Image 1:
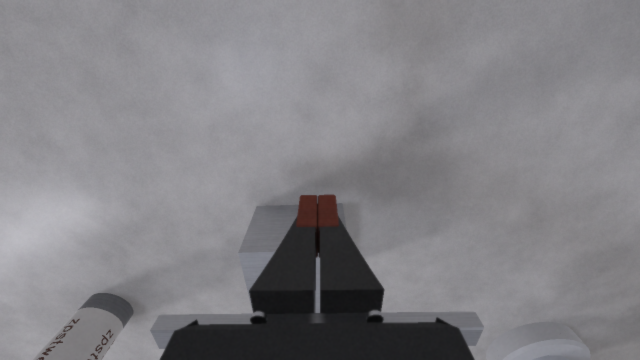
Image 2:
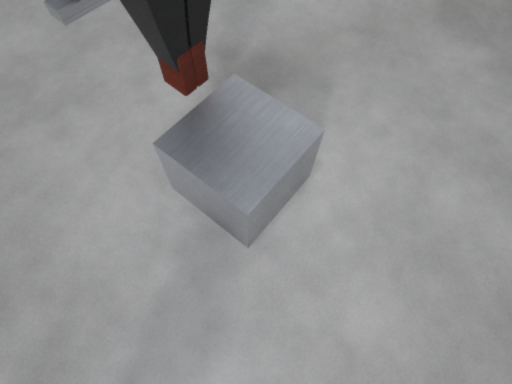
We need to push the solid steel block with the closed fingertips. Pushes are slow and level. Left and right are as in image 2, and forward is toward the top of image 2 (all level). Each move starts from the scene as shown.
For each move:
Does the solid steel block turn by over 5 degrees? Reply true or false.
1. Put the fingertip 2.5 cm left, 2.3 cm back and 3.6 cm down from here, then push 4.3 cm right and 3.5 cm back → true
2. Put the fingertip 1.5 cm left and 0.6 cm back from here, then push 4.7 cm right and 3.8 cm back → false
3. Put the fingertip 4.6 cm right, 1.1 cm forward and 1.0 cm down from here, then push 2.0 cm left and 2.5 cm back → true
